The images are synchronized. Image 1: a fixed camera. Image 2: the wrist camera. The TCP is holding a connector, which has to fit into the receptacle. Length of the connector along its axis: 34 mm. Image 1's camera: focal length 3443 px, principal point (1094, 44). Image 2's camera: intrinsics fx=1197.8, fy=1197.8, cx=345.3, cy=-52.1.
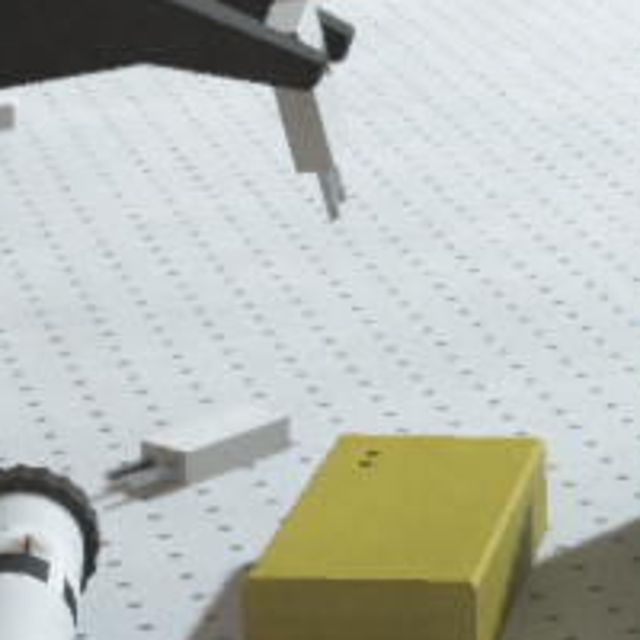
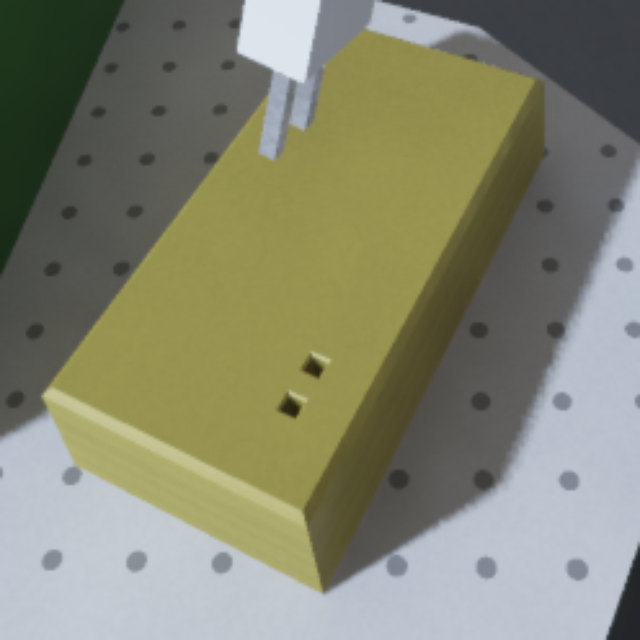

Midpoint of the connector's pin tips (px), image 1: (338, 209)
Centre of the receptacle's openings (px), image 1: (367, 458)
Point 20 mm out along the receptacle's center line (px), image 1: (364, 337)
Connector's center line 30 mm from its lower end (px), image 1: (291, 40)
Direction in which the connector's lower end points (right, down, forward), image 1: [0.13, 0.87, 0.48]
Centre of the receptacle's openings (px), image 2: (304, 384)
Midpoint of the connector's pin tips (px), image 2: (286, 137)
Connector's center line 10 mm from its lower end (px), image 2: (305, 39)
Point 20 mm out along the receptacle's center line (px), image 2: (280, 273)
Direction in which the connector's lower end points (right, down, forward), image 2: [-0.18, 0.86, 0.47]
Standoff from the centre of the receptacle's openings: 41 mm
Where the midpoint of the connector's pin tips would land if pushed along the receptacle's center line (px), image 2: (334, 394)
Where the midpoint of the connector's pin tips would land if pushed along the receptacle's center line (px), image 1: (345, 459)

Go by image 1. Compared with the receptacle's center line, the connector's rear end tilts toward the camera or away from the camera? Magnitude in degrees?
Toward, 14.6°

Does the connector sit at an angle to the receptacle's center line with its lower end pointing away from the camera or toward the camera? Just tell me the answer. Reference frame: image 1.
Away

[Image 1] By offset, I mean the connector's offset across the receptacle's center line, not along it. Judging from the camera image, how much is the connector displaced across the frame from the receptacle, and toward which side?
3 mm toward the left

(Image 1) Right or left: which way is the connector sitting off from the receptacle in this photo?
left

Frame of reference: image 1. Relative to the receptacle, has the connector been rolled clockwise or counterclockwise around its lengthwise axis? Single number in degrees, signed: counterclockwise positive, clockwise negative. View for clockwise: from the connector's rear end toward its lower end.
-0.7

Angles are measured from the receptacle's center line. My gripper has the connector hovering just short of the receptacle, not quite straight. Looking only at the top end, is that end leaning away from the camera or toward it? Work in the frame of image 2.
Away from the camera.

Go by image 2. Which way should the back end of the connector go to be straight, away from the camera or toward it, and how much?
Toward the camera, 7.6 degrees.
